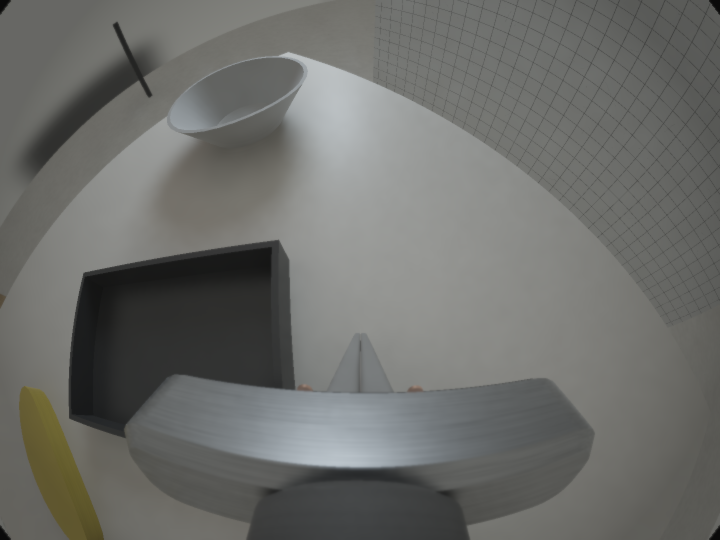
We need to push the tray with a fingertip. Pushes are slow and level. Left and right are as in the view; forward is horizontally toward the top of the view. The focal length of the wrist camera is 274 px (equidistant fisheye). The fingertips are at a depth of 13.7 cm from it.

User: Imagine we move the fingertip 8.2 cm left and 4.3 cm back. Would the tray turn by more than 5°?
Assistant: Yes
